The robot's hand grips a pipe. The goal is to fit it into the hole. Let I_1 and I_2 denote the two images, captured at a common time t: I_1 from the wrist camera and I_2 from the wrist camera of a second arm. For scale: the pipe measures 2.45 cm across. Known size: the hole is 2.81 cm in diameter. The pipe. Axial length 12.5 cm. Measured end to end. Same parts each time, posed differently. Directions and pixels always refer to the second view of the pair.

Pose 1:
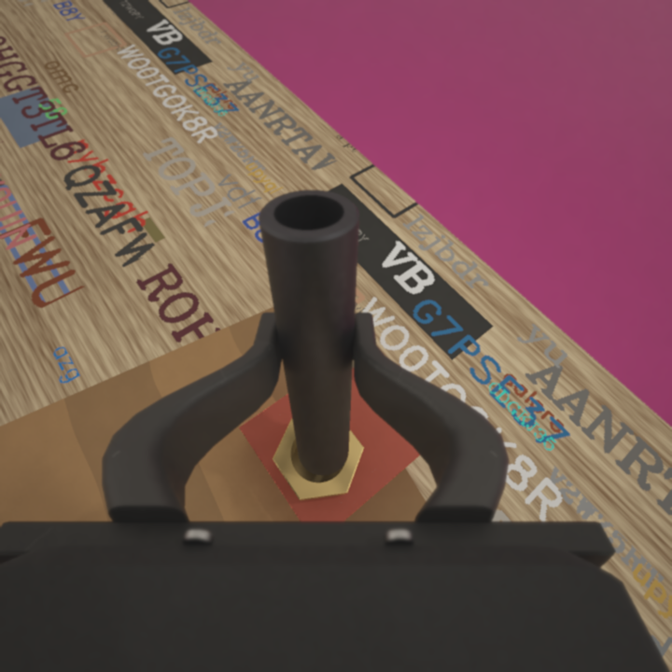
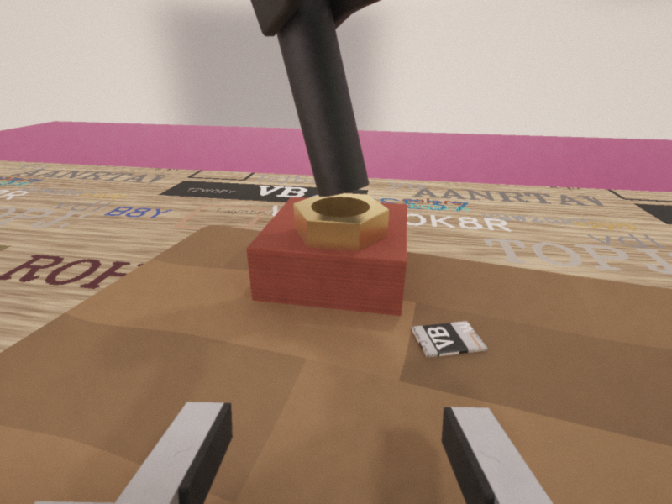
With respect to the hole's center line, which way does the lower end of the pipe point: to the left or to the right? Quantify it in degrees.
right, 14 deg
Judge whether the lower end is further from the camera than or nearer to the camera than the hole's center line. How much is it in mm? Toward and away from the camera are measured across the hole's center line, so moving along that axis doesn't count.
further, 1.4 mm

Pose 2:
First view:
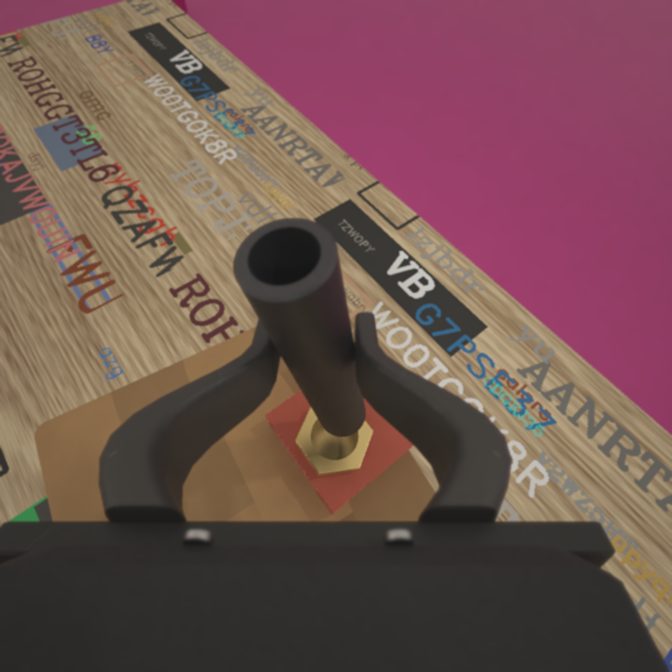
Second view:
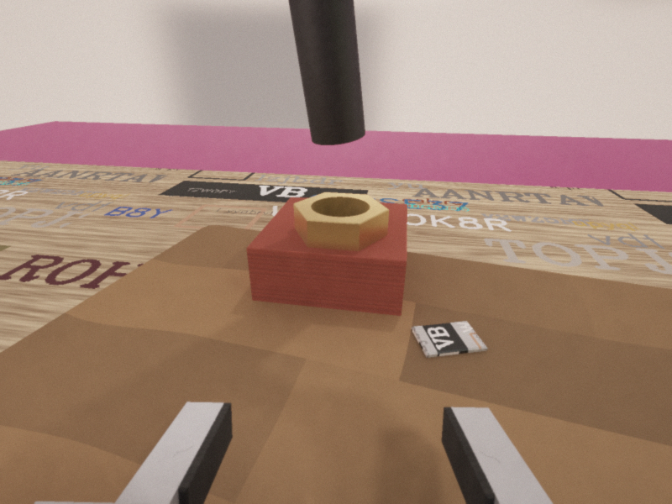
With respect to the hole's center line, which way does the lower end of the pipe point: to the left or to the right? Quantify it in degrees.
right, 8 deg
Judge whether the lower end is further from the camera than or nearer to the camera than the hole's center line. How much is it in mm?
further, 5.0 mm

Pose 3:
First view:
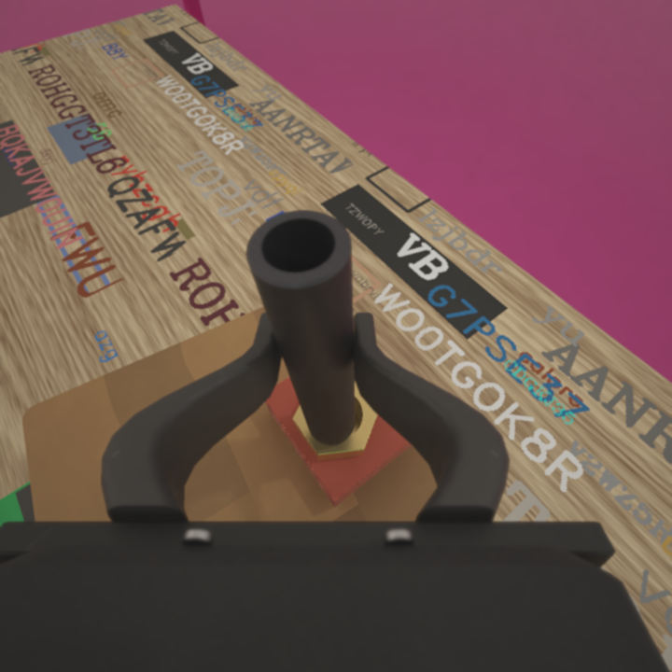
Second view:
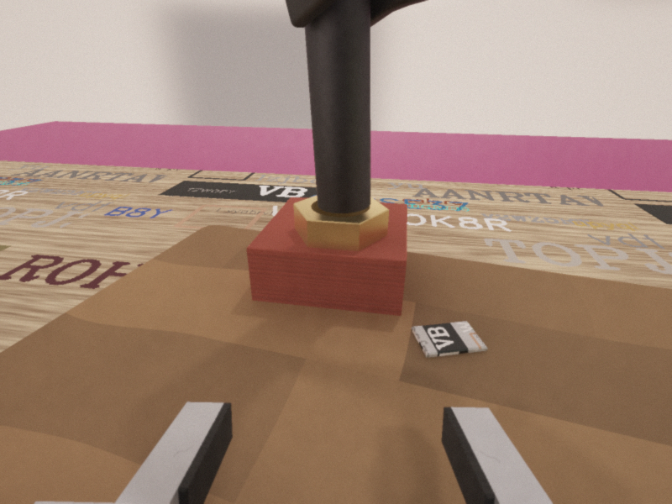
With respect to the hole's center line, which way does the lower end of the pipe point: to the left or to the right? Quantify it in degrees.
right, 3 deg
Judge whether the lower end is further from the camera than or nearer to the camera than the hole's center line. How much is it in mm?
nearer, 5.4 mm

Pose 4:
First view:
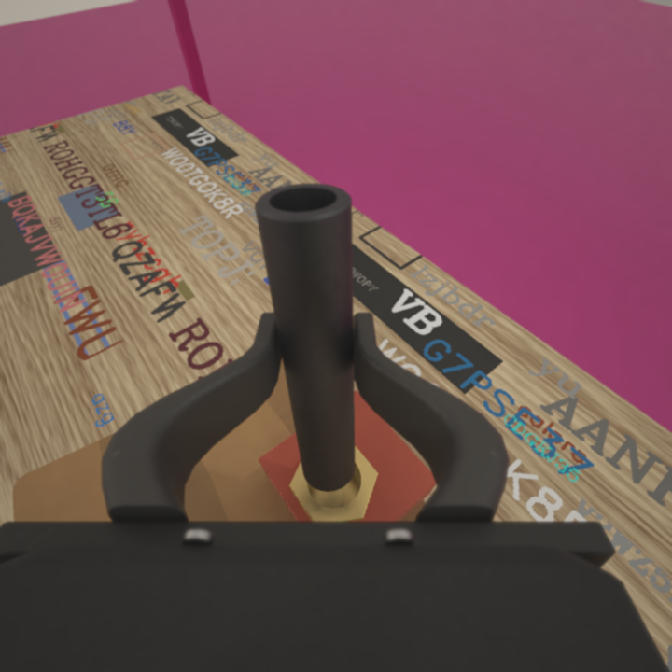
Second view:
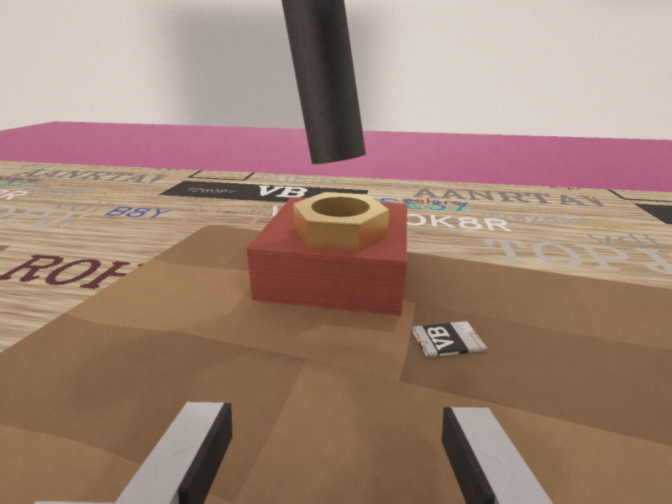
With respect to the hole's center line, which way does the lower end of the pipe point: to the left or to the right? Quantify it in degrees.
right, 10 deg
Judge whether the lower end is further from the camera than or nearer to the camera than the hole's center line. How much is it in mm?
nearer, 2.0 mm

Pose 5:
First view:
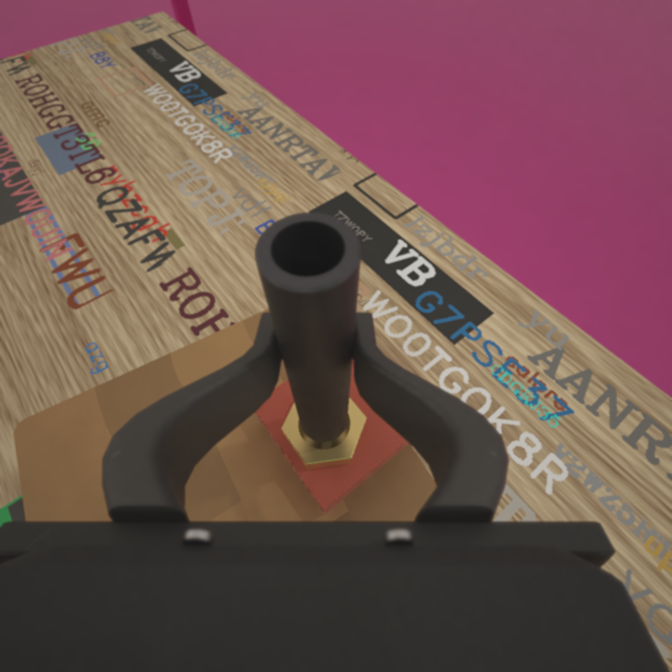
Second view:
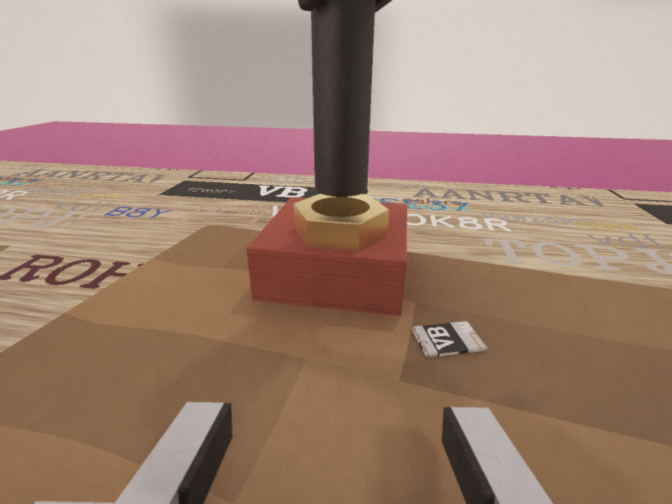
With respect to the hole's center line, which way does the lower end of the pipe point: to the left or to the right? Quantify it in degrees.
0 deg
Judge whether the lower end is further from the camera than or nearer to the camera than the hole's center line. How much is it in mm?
nearer, 0.2 mm

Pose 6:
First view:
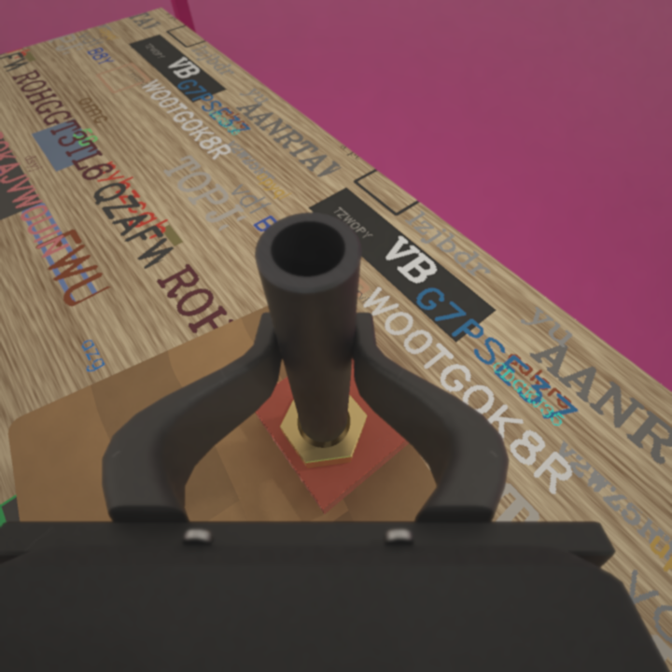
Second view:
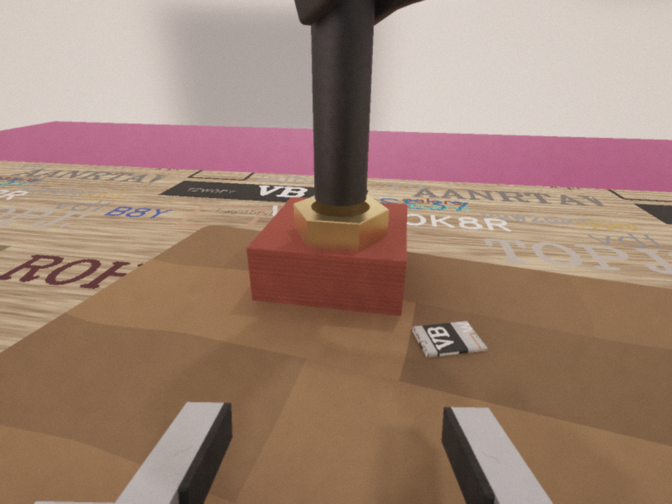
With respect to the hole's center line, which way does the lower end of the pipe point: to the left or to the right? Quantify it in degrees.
0 deg
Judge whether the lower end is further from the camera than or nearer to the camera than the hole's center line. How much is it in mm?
0.0 mm
